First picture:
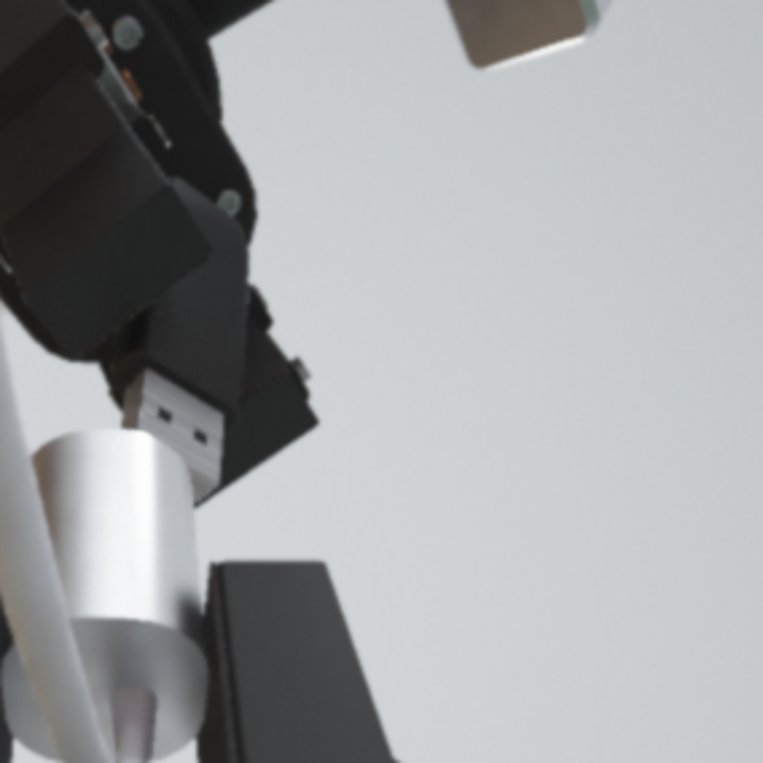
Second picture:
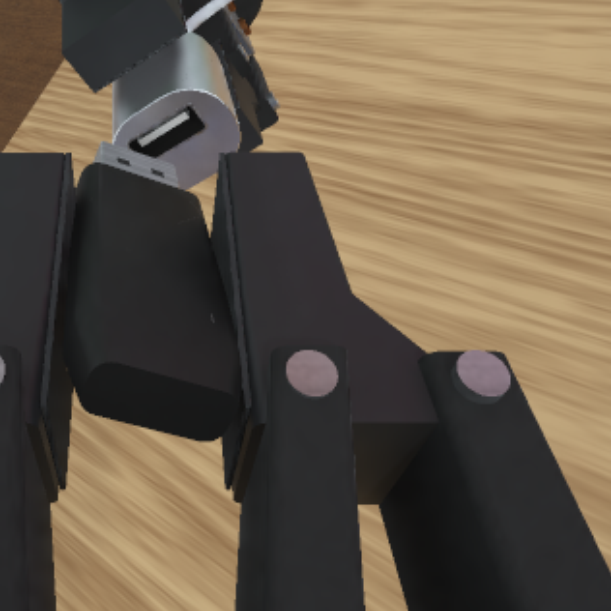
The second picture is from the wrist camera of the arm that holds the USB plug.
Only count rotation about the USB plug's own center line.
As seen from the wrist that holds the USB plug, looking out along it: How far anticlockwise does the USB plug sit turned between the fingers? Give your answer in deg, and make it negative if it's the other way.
-21
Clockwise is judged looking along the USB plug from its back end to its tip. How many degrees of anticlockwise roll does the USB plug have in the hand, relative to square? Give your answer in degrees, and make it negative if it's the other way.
-21
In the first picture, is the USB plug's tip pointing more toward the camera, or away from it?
Toward
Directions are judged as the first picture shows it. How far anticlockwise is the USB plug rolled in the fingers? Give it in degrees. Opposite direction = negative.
21
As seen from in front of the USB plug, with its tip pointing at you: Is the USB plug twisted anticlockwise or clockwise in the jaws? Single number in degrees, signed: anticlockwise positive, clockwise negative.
21
